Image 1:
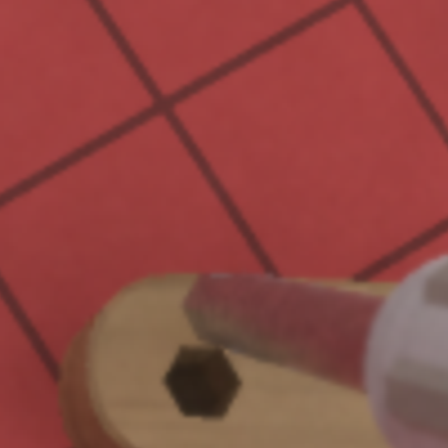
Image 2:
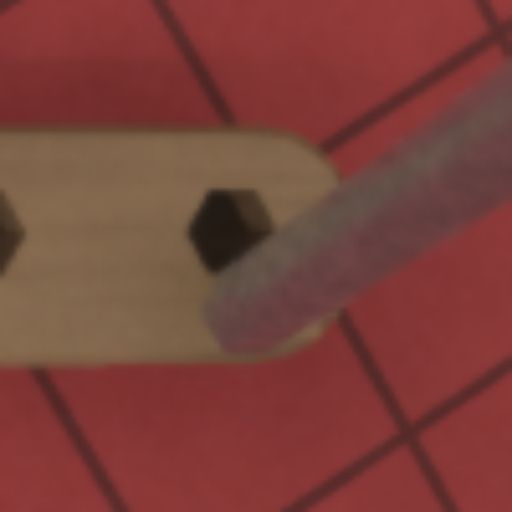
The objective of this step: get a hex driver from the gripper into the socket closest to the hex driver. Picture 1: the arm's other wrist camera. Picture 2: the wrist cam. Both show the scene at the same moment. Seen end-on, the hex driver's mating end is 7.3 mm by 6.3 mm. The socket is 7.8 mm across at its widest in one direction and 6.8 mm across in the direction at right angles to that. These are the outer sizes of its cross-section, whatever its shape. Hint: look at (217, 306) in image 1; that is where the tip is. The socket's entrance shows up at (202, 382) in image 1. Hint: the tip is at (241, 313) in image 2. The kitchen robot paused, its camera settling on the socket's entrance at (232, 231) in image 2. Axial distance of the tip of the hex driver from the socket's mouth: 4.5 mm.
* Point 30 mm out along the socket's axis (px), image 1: (294, 315)
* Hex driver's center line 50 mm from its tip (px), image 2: (484, 148)
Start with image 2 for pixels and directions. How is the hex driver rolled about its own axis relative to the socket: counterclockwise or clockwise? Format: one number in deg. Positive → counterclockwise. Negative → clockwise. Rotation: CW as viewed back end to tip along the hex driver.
0
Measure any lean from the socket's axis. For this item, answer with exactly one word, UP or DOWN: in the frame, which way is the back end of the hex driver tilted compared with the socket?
UP
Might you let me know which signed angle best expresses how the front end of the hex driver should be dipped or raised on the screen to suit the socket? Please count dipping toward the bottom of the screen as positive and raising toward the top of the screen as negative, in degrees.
-15°
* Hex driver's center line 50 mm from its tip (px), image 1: (373, 344)
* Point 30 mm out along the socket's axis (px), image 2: (352, 247)
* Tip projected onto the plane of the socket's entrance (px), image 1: (205, 317)
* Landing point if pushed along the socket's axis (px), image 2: (225, 310)
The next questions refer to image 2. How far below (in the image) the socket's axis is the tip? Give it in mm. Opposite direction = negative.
6.2
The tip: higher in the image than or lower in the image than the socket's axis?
Lower
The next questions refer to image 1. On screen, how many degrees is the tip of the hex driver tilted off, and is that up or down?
15°, up
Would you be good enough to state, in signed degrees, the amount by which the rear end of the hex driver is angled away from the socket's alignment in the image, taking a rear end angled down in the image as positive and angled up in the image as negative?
+15°
